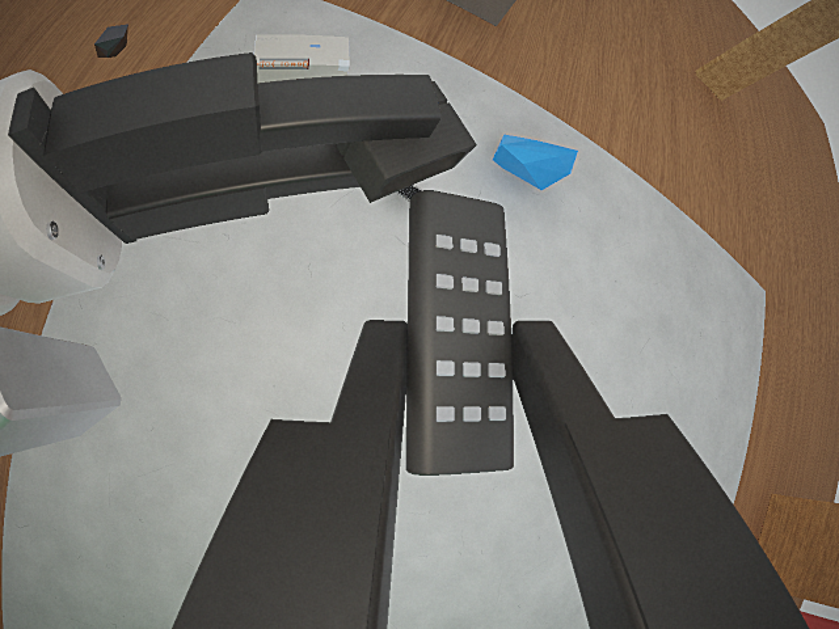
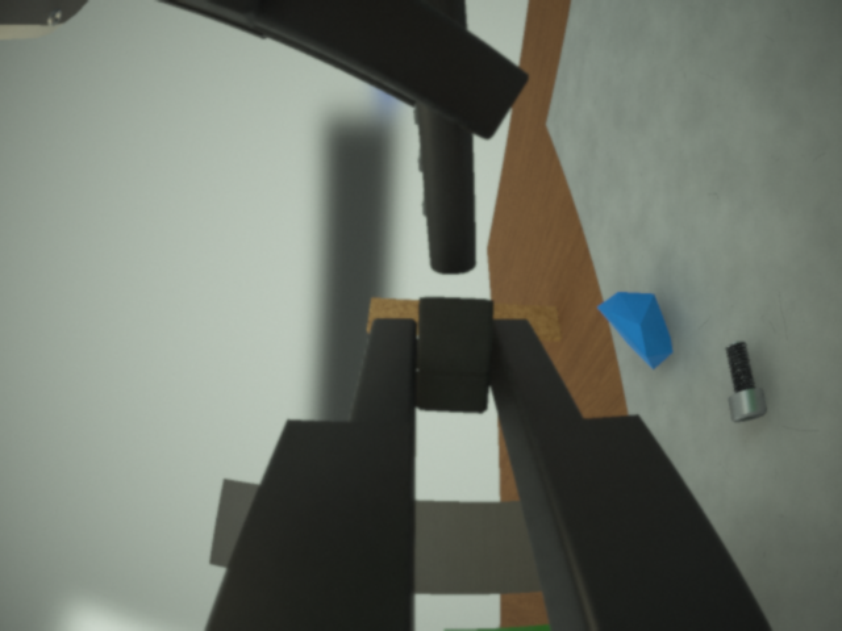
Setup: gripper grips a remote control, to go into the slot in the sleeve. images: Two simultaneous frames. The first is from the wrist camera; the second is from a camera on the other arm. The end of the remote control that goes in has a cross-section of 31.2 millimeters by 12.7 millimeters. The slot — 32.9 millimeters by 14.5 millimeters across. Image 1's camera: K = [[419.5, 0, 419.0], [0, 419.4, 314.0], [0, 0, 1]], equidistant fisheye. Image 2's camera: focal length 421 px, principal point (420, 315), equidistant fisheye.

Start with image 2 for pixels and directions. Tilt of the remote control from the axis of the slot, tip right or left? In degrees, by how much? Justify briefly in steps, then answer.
Tip at (452, 247)
50 mm back along its center line: (441, 74)
If it were straight, that would be at (456, 93)
The difference has a component of 12.5 px left
At about 3.57 px/mm, that's 12.5 / 3.57 = 3.5 mm
Its back end leans asin(3.5 / 50) = 4° that way, so its tip points right
Answer: right, 4 degrees
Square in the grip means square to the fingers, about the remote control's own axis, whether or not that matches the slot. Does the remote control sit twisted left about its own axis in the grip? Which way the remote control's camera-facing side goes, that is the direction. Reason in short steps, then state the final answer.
Across its tip, its midline runs from (432, 248) to (472, 246)
Square in the fingers, that would run from (433, 251) to (470, 243)
So it's rolled about 20° left
Answer: yes
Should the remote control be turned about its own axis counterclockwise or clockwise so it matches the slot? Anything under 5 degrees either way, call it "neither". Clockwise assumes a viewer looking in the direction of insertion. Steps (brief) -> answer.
Across its tip, its midline runs from (432, 248) to (472, 246)
Matched to the slot, that would run from (432, 248) to (472, 247)
So it's rolled about 2° counterclockwise
Answer: neither
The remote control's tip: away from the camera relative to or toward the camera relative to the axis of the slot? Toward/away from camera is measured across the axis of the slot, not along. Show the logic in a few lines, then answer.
Image 2: tip at (452, 247), slot at (456, 298)
Image 1: tip at (457, 204), slot at (424, 172)
Let g be the gap along the axis, d the offset away from image 2's camera, and s the offset to the right in image 2
s ≈ -1.8 mm
In image 2 it looks 14.8 mm out along the axis: 1.0 g + 0.01 d = 14.8
In image 1 it looks 3.9 mm across the axis (right is positive): 0.83 d - 0.56 s = 3.9
Solving: g = 14.8 mm, d = 3.5 mm
Answer: away
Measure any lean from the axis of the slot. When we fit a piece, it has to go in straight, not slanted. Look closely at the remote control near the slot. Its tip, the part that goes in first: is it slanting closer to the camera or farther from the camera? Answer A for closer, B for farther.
B
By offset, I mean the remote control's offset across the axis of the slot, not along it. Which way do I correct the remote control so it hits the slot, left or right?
right
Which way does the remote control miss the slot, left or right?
left
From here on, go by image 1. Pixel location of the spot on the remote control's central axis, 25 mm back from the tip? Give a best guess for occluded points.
(459, 278)
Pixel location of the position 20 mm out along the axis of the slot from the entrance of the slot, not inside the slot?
(455, 224)
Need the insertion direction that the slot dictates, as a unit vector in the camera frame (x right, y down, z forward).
[-0.50, -0.86, -0.06]
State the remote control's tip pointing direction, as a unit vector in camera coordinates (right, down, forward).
[0.01, -0.97, 0.24]
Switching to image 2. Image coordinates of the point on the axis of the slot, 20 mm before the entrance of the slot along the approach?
(459, 228)
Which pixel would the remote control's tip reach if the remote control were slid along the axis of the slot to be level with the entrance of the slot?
(450, 297)
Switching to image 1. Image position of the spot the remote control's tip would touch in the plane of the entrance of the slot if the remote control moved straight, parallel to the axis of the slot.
(434, 166)
